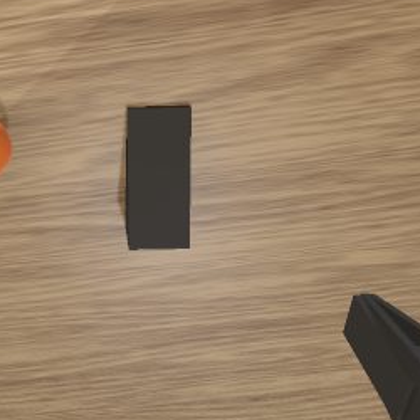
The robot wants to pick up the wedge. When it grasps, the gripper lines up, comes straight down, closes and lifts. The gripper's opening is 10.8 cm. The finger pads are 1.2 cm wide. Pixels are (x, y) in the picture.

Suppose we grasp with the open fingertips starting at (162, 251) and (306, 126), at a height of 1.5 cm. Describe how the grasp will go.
A finger catches its edge, and pushes it aside.
